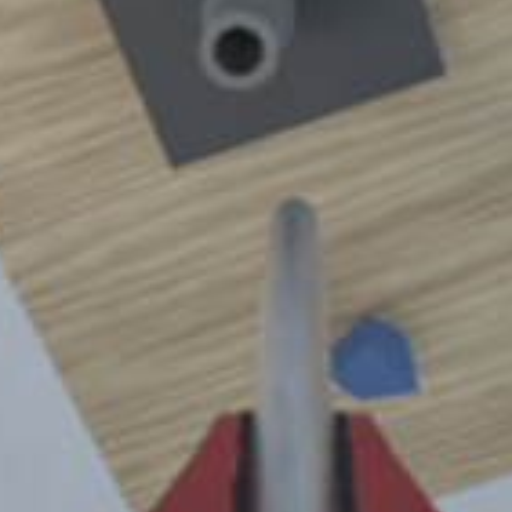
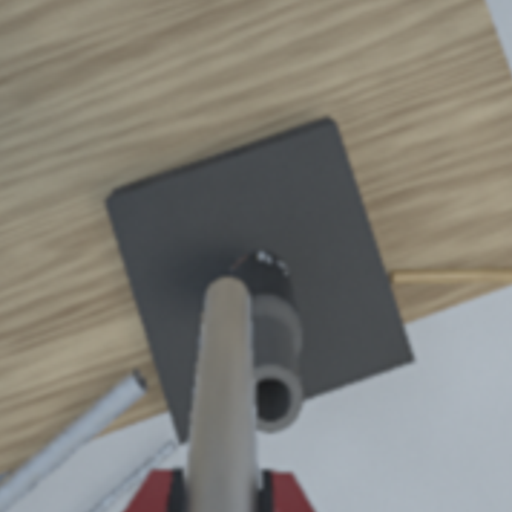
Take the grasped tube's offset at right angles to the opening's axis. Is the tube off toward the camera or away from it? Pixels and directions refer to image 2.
toward
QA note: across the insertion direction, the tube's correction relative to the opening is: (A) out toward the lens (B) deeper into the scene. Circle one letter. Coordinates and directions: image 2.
B
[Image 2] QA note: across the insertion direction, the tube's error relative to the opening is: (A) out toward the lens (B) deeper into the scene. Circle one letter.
A
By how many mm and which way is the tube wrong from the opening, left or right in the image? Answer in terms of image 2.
9.5 mm left
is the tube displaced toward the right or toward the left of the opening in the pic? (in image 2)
toward the left
